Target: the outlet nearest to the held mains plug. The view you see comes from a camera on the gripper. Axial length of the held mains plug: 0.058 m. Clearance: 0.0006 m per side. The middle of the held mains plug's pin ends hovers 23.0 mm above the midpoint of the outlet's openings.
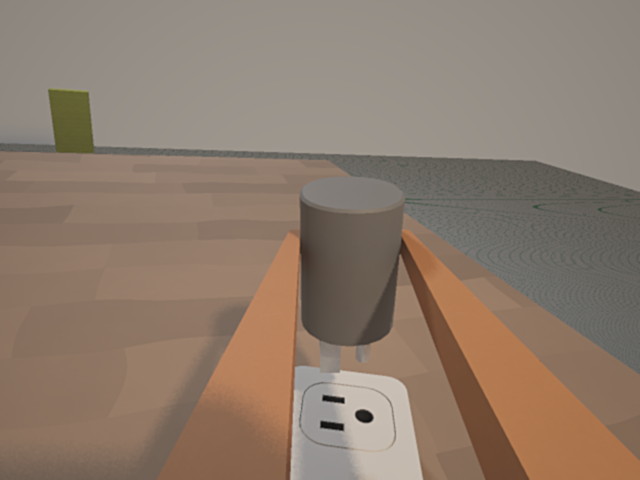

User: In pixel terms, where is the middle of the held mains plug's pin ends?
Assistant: x=344, y=358

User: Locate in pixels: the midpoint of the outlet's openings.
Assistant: x=347, y=413

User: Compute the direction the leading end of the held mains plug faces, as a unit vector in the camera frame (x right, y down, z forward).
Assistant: [0.00, 0.91, 0.42]

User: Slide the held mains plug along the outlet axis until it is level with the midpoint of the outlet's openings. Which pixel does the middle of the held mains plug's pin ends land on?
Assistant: x=336, y=413

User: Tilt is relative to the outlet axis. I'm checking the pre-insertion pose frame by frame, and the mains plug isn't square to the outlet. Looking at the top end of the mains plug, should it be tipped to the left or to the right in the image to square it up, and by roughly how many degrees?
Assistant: To the right, about 4°

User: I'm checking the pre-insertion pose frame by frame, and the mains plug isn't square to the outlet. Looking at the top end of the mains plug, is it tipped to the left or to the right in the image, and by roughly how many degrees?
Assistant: To the left, about 4°

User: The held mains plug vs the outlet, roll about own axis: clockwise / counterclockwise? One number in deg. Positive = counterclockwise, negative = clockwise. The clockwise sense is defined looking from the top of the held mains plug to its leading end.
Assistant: +5

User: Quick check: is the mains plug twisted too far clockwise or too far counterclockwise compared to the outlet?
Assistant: counterclockwise

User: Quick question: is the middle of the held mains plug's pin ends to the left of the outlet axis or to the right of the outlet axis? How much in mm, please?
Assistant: Left, 3.7 mm

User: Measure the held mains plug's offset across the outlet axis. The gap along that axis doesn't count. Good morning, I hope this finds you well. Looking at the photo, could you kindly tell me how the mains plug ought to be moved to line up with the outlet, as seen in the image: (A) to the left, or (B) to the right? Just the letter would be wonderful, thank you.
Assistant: B

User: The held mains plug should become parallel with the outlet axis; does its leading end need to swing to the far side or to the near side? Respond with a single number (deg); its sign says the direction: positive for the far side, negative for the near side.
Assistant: -4

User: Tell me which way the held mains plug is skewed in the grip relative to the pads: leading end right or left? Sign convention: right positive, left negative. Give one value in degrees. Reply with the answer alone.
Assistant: 0

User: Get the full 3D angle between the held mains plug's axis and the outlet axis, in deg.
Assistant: 6°

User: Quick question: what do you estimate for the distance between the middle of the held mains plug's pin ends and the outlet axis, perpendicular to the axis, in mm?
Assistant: 3.7 mm
